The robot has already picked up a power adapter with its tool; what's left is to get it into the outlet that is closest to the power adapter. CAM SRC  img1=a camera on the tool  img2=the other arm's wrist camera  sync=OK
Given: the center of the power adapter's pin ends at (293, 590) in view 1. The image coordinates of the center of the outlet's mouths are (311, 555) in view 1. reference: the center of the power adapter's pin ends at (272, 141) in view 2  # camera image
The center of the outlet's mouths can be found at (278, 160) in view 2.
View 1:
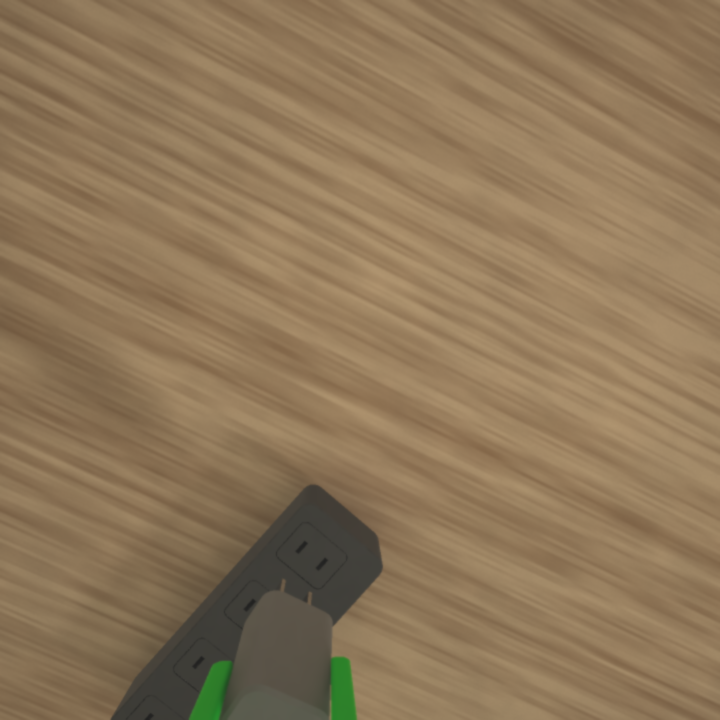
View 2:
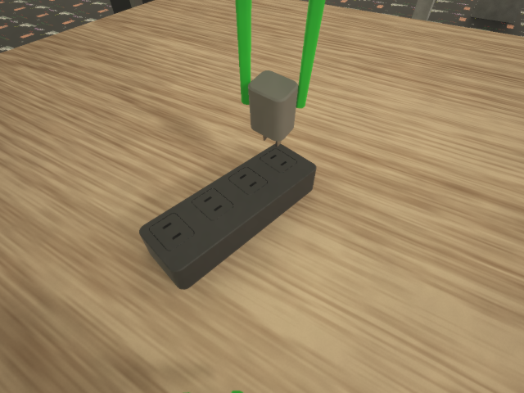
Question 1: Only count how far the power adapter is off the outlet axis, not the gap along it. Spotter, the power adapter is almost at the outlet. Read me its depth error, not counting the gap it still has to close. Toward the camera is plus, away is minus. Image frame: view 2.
+3.2 mm

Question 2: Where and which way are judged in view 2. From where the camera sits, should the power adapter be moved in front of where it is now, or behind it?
behind

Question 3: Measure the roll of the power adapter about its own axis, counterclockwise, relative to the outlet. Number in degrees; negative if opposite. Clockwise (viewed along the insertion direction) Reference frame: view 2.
10.0

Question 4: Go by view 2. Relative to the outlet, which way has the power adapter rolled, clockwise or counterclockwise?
Counterclockwise

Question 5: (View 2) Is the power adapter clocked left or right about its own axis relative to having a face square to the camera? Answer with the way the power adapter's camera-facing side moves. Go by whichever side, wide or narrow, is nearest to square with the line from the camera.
Left

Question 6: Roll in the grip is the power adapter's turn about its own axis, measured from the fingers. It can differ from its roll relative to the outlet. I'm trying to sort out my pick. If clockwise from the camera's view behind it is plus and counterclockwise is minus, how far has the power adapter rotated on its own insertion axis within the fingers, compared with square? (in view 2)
30.7°

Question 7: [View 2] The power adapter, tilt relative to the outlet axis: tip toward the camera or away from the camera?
Away

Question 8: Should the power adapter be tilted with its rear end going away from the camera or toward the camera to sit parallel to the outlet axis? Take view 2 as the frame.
Away

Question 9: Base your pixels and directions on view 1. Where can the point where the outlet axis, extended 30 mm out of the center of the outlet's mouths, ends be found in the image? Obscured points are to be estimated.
(306, 592)

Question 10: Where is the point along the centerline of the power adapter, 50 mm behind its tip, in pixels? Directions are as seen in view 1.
(276, 707)

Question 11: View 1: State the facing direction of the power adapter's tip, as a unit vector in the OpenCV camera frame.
[-0.03, -0.25, 0.97]

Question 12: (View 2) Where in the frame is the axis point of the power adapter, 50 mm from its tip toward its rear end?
(273, 92)

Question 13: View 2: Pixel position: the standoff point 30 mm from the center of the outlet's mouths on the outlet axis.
(279, 132)

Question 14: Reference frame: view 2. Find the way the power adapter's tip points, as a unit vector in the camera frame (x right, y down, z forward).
[0.02, 0.53, 0.85]

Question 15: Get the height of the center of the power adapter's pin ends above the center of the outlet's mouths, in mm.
22.7 mm

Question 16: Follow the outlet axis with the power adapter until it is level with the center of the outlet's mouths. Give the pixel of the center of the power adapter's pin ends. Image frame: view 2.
(271, 162)

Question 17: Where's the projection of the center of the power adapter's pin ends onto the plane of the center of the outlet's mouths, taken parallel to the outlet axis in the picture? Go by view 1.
(298, 562)

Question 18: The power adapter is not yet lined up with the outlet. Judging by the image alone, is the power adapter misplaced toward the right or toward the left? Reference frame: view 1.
Toward the left
